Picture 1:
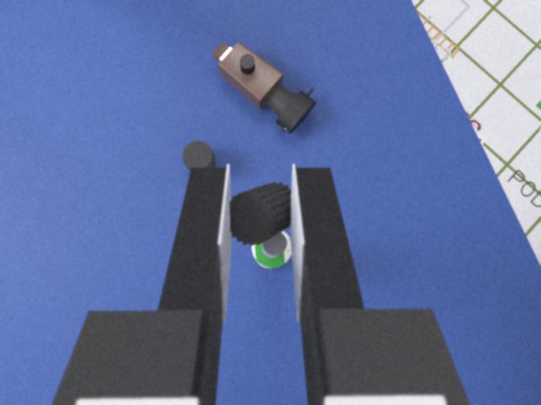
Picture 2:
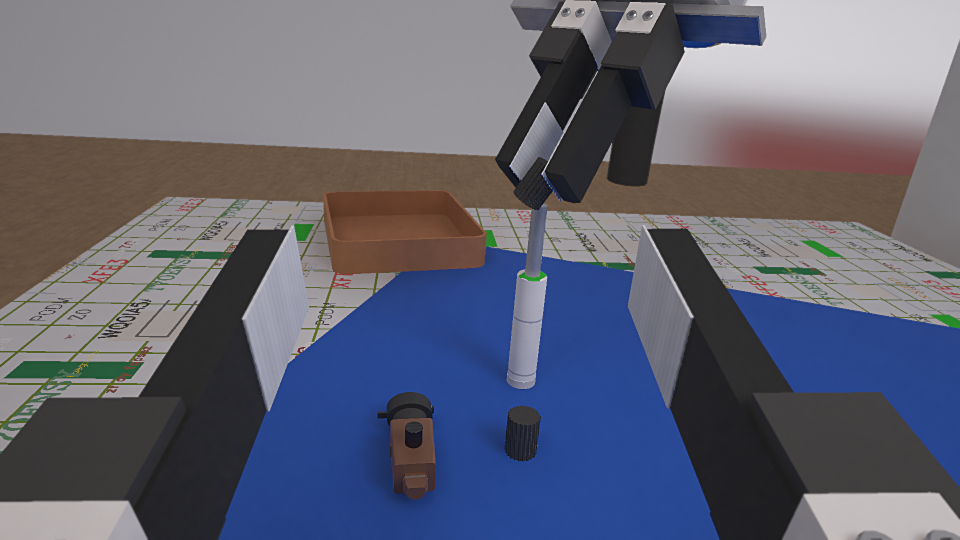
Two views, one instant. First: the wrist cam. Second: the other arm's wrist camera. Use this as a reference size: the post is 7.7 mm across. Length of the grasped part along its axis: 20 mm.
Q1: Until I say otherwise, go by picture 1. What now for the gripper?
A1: Tilt the grasped part's upper end 24.8° to the right and 16.6° toward the top of the picture, pivoting on its bottom. Shift the grasped part 1 mm to the left and 11 mm toward the bottom of the picture. Then push it straight on.
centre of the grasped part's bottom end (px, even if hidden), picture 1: [277, 206]
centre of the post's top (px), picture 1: [274, 242]
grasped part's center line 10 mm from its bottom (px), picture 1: [263, 212]
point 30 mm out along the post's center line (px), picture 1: [277, 237]
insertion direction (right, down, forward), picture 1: [-0.02, 0.13, 0.99]
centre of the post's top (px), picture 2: [539, 204]
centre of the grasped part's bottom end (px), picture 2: [525, 200]
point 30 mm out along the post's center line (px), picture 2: [546, 143]
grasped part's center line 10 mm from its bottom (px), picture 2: [538, 183]
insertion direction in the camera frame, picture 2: [-0.07, 0.92, 0.38]
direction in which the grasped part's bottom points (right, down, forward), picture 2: [-0.56, 0.74, 0.37]
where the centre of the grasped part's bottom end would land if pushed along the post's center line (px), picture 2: [525, 208]
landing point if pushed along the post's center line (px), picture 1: [276, 207]

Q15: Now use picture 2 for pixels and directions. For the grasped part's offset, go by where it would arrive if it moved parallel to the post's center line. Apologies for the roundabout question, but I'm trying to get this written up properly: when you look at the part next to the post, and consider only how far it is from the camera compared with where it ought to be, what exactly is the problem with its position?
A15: It's too close to the camera

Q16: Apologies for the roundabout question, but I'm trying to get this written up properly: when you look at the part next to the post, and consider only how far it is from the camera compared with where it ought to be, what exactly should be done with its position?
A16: Move it farther from the camera

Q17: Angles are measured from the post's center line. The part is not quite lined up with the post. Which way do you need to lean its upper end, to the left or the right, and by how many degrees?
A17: To the left, 30.5°

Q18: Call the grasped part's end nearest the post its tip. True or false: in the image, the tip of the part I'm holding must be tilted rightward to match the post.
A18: True
